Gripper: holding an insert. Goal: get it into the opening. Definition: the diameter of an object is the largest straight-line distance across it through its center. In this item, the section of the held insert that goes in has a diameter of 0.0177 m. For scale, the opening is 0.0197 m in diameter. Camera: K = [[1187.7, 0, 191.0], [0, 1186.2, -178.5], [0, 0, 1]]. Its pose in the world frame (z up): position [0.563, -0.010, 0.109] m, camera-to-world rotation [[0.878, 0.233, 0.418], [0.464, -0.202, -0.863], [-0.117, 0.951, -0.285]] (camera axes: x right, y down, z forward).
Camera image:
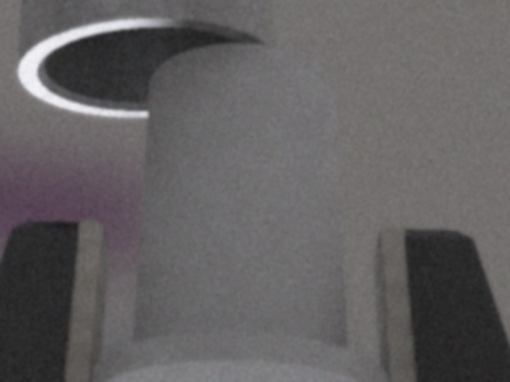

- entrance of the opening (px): (148, 72)
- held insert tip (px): (241, 91)
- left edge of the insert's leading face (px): (149, 90)
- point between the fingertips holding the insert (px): (240, 239)
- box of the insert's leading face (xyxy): [149, 43, 334, 135]
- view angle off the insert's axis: 61.1°
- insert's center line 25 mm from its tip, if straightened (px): (261, 378)
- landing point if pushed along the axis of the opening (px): (240, 76)
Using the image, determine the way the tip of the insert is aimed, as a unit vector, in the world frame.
[0.13, -0.41, -0.90]
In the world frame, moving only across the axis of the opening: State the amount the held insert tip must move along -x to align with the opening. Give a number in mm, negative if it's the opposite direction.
8.6
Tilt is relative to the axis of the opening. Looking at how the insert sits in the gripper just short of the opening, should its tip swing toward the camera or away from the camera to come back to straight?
Its tip should swing 8.1° toward the camera.
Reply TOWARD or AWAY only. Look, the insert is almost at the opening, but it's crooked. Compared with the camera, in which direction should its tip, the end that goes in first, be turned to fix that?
TOWARD
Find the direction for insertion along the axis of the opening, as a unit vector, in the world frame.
[0.00, -0.33, -0.94]
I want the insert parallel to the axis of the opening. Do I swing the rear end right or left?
right
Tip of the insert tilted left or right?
Right
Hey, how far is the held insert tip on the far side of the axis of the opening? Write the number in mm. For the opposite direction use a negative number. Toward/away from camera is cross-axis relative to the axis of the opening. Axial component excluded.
2.1
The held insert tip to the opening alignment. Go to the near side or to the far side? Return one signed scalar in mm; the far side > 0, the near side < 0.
-2.1
